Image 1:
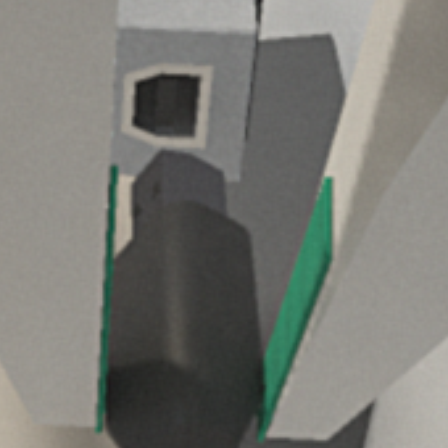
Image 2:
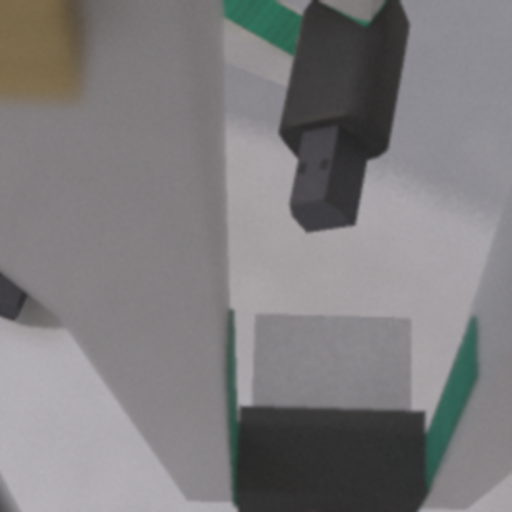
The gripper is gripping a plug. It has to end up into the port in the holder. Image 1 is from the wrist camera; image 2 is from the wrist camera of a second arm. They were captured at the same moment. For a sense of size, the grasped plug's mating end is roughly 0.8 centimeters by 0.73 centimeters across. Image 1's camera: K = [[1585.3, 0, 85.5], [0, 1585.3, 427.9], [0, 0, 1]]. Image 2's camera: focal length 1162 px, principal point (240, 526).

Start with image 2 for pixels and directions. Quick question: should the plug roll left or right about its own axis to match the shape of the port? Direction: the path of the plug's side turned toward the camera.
right
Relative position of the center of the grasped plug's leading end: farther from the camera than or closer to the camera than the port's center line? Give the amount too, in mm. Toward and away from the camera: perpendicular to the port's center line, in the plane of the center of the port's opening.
farther, 0.7 mm
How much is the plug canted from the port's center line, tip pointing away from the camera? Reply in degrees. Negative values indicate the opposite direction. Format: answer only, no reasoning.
-3
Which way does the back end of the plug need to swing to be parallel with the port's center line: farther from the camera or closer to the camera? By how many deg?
closer, 3°
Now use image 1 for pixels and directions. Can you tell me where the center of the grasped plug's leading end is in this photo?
(173, 179)
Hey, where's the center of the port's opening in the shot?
(165, 105)
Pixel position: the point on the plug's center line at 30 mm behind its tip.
(183, 387)
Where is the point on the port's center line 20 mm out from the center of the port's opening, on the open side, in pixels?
(165, 197)
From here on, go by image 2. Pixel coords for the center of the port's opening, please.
(328, 343)
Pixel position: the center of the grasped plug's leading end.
(318, 216)
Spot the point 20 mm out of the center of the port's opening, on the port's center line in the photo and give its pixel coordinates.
(331, 208)
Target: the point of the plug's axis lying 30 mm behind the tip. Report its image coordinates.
(353, 37)
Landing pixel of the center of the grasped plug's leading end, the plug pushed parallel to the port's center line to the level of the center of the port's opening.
(315, 345)
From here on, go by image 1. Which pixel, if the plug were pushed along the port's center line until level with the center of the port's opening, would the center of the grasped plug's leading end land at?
(173, 93)
